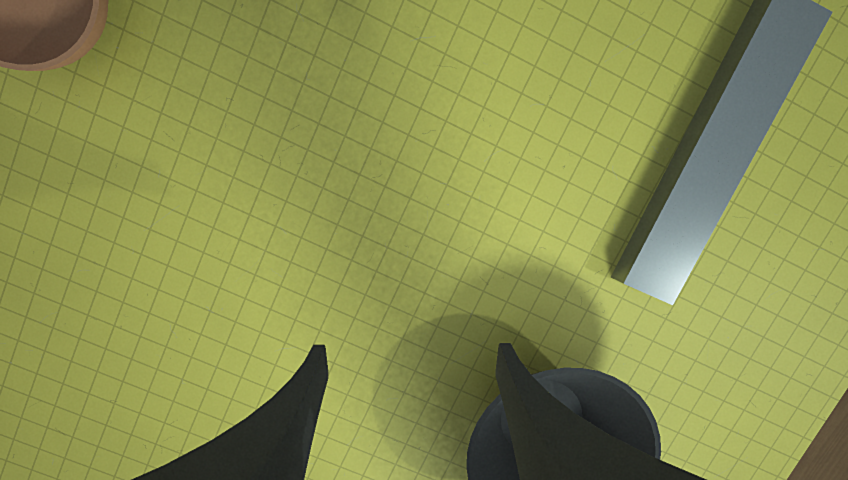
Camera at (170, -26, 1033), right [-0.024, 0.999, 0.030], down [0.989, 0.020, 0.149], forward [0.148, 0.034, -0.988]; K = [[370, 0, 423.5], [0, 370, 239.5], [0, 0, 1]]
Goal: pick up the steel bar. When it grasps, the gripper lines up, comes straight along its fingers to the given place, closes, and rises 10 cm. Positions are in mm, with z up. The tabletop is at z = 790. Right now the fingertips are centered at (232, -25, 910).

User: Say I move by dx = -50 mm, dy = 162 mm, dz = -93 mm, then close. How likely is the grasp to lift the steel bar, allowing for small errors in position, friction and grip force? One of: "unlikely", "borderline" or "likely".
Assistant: unlikely

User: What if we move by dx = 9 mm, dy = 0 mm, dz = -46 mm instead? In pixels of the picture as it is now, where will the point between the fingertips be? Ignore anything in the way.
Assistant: (412, 332)

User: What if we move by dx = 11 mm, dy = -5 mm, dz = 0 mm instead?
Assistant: (397, 388)

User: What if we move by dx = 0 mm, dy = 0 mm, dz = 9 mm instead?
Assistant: (412, 371)

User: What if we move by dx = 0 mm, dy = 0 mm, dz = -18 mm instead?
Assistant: (412, 338)

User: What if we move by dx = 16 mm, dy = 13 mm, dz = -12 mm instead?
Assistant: (443, 385)

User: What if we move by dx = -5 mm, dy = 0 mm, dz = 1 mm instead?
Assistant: (412, 346)

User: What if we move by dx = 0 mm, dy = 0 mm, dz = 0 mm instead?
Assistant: (412, 358)

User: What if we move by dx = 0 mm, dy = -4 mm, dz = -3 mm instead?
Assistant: (401, 355)
